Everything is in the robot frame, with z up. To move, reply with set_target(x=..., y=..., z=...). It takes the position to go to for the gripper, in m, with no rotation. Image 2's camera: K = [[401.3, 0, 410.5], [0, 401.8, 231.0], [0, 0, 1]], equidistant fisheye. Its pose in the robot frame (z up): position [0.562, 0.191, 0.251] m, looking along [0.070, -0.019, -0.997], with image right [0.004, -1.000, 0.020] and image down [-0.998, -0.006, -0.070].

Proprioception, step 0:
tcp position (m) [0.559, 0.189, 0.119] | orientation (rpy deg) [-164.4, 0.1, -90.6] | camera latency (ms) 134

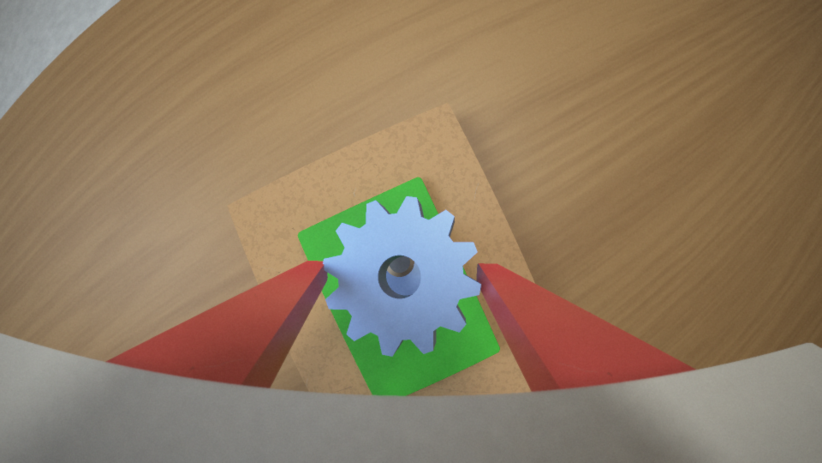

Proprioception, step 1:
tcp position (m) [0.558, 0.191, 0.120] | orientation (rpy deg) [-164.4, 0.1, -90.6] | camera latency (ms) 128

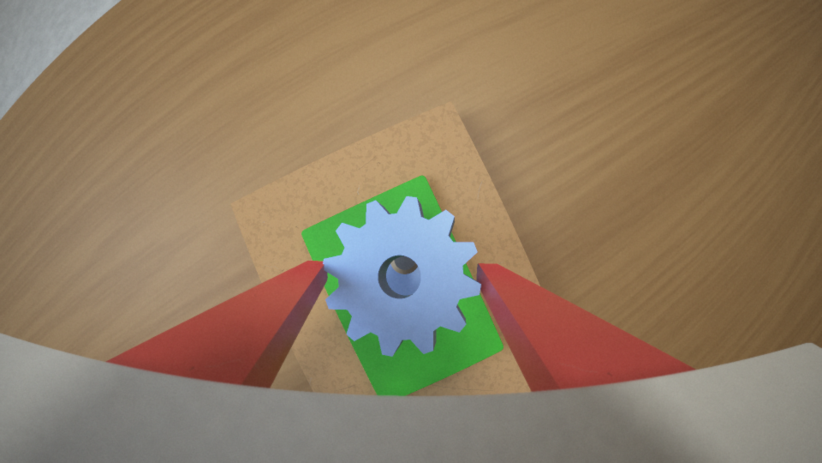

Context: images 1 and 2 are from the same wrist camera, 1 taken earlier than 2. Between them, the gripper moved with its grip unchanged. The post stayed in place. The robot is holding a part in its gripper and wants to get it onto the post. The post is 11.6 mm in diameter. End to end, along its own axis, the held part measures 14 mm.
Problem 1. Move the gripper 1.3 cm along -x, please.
set_target(x=0.545, y=0.191, z=0.120)
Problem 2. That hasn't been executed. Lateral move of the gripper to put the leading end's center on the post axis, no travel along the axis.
set_target(x=0.564, y=0.191, z=0.120)
